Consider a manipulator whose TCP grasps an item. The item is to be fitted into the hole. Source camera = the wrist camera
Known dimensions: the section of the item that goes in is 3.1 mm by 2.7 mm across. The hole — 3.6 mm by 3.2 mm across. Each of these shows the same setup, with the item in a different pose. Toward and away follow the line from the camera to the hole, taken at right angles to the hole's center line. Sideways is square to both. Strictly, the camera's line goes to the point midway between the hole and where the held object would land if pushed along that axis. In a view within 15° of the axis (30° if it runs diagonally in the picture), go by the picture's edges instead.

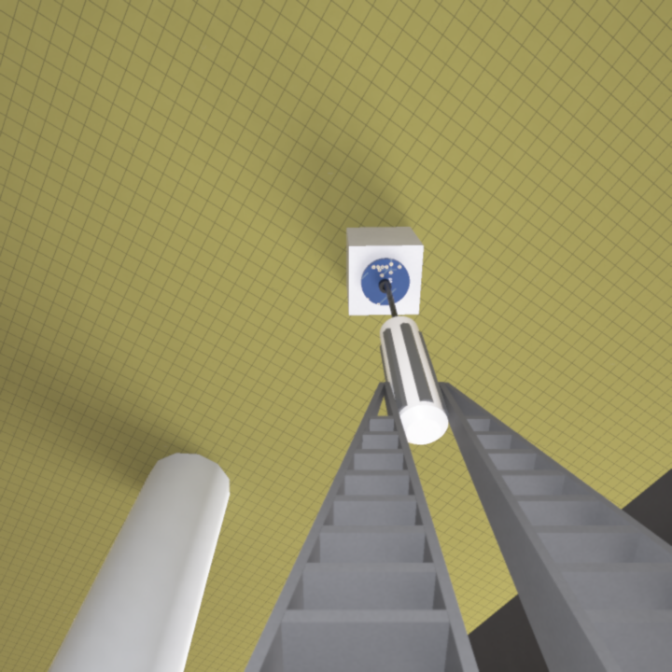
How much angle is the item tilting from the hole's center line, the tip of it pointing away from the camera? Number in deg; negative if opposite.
-6

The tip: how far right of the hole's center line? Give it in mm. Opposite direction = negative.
1.3

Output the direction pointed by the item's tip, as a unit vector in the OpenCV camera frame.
[-0.01, -0.53, 0.85]

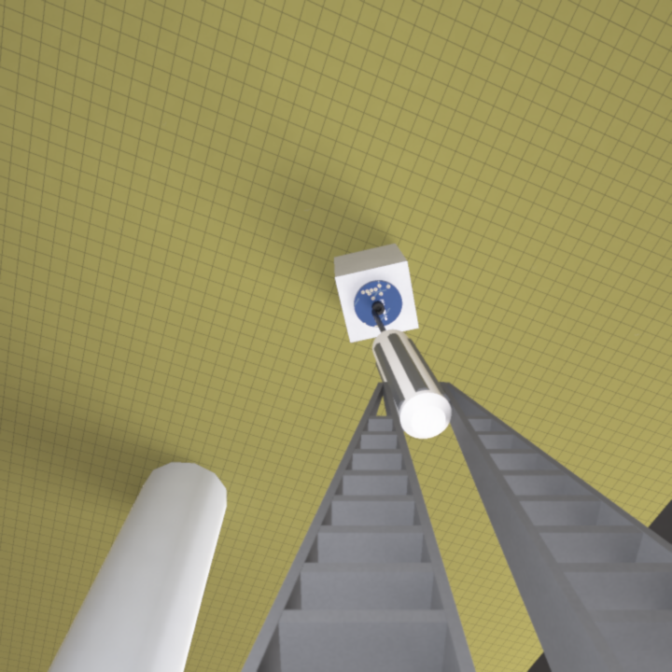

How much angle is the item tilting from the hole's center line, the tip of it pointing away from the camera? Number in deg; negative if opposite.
0

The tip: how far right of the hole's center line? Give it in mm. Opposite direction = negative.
-2.9

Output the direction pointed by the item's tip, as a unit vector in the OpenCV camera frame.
[-0.08, -0.37, 0.93]

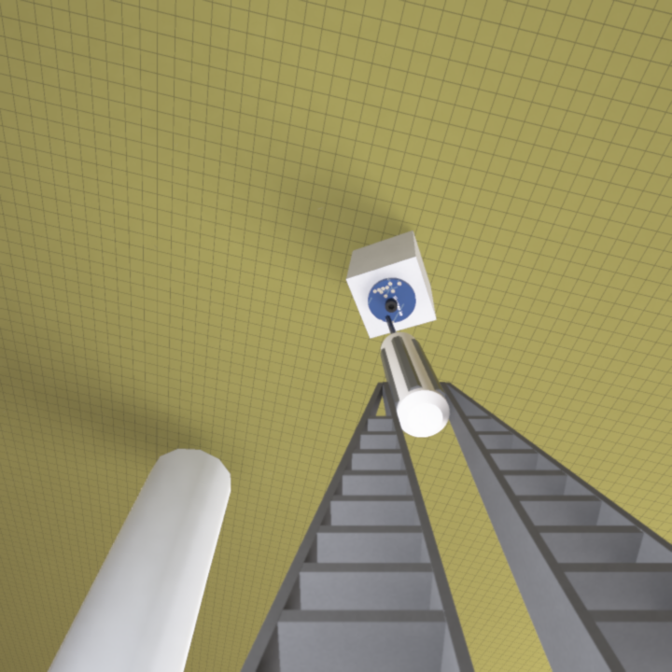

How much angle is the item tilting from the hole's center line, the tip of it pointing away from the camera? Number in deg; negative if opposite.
11

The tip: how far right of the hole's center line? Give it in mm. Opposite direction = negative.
-1.8

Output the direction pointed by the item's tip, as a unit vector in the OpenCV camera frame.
[0.00, -0.33, 0.94]

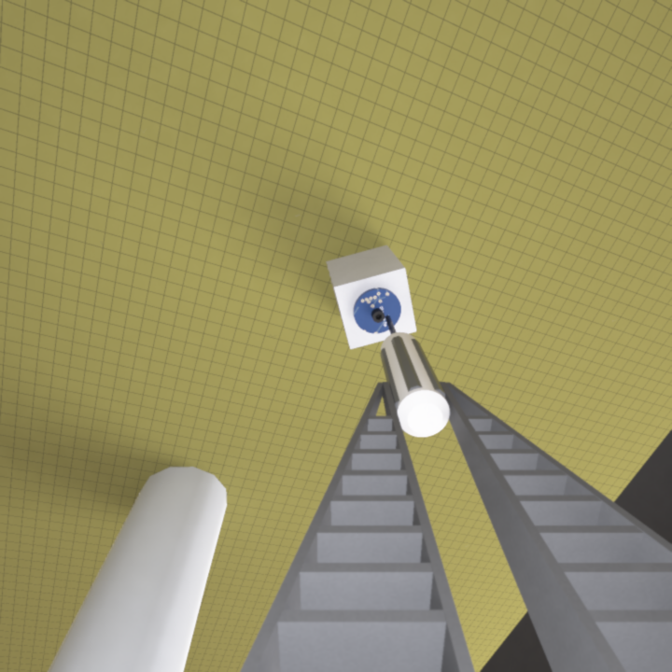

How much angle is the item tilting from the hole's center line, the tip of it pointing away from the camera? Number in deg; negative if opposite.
9

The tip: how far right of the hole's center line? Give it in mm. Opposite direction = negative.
4.3

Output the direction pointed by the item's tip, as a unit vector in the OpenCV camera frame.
[0.00, -0.33, 0.94]

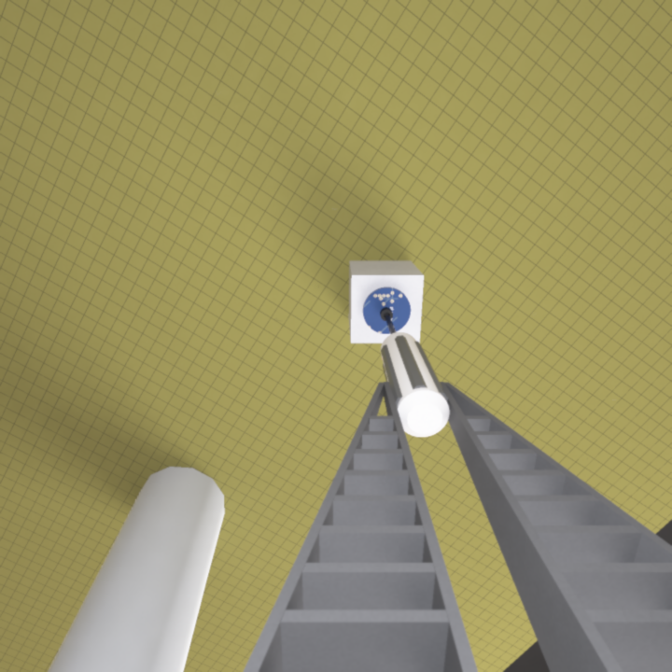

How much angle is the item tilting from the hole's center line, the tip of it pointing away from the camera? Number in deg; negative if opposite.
0

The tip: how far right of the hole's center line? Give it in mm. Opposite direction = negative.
0.0

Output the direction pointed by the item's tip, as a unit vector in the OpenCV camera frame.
[0.00, -0.33, 0.94]

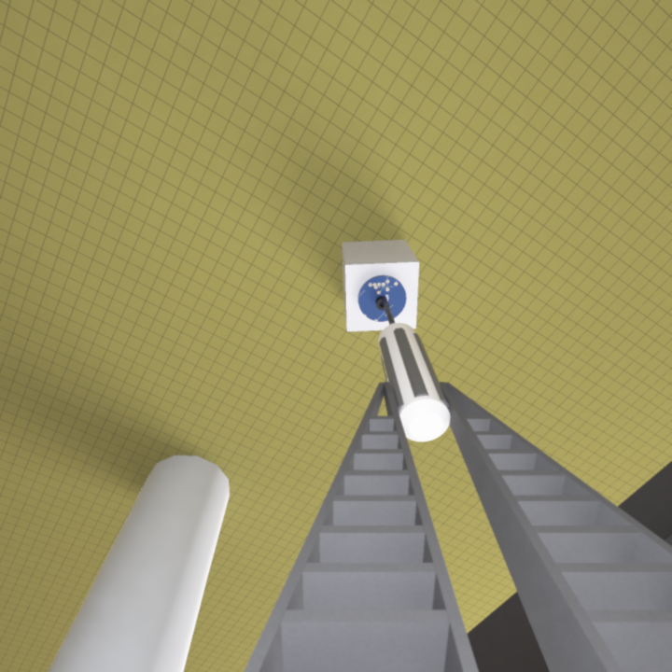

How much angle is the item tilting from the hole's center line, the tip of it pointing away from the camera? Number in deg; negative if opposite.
0

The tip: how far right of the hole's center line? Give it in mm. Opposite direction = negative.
1.8

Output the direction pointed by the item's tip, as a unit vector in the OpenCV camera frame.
[-0.03, -0.45, 0.89]

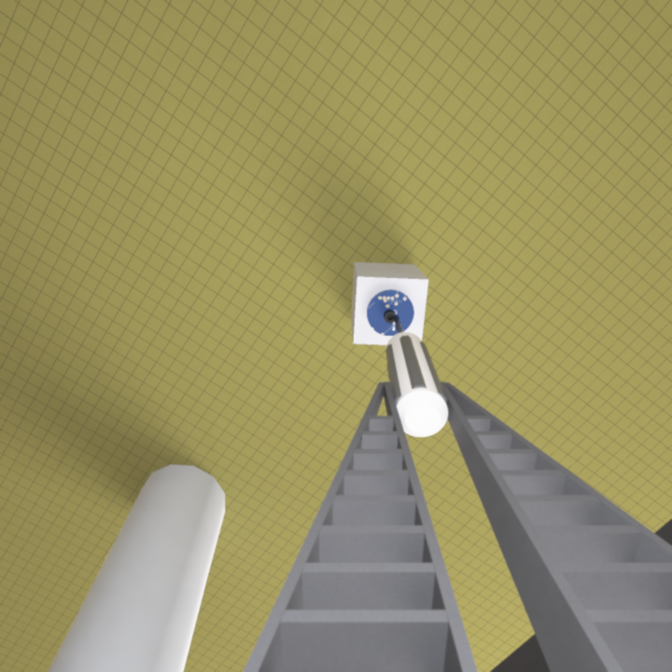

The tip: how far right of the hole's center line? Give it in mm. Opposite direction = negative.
3.1

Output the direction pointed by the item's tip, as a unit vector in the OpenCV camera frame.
[0.05, -0.33, 0.94]

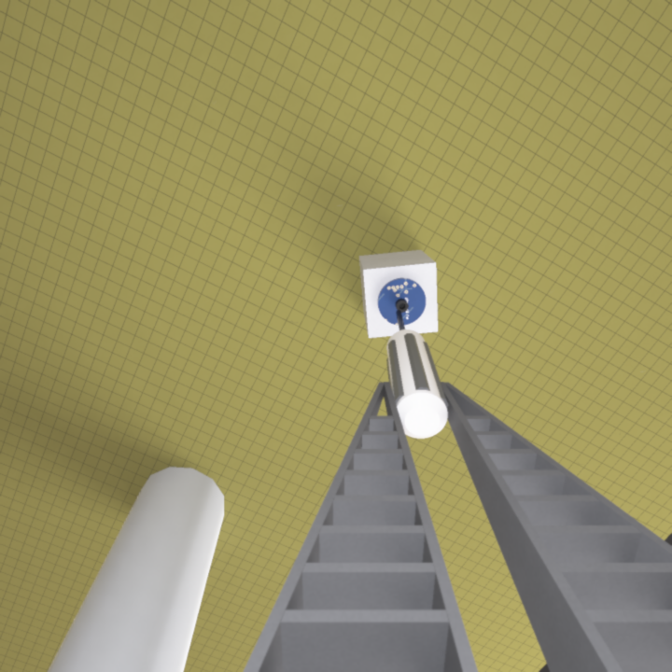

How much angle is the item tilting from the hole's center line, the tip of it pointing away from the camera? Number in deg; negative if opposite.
0

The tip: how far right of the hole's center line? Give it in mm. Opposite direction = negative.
-3.2

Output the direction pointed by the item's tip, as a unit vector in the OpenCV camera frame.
[0.06, -0.36, 0.93]
